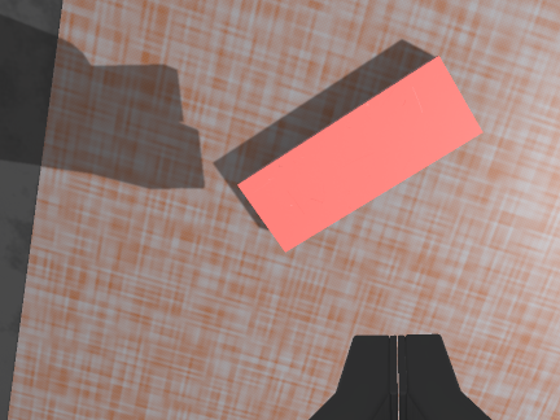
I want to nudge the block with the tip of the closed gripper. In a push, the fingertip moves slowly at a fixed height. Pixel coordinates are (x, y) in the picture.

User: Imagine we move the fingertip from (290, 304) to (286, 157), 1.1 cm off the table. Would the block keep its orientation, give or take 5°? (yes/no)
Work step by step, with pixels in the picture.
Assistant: In the picture, it goes mostly up.
The center of mass is at (359, 154).
The push's line passes left of the center of mass.
Pushing up, left of the center of mass, turns it clockwise.
Answer: no
